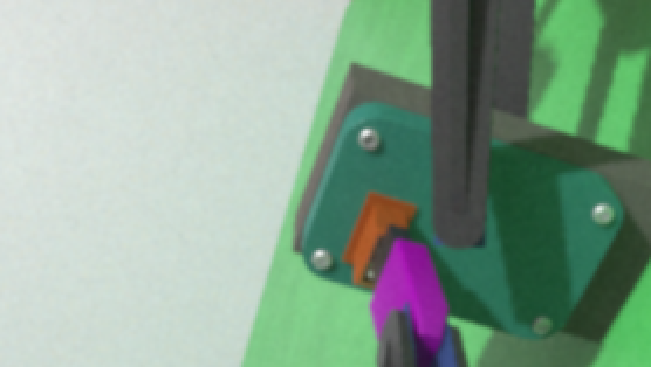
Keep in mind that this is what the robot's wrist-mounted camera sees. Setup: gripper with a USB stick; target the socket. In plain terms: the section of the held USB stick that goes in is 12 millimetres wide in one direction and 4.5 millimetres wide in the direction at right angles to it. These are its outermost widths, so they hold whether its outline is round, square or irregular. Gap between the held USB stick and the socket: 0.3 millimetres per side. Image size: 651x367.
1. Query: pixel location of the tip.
[389, 248]
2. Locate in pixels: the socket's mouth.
[381, 262]
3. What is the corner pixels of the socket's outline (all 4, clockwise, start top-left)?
[380, 235], [401, 242], [381, 287], [360, 281]
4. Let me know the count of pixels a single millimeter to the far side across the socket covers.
3.9
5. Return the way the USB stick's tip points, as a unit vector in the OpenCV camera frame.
[-0.07, -0.52, 0.85]
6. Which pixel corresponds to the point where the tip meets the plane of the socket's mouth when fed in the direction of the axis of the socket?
[389, 247]
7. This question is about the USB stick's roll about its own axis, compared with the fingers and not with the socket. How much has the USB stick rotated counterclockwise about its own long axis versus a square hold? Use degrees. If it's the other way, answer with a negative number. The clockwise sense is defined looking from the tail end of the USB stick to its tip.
0
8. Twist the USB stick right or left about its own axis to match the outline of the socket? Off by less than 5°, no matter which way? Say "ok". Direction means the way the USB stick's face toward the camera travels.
ok
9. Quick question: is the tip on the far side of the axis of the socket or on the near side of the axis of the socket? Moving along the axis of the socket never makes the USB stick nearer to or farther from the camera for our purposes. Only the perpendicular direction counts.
near side
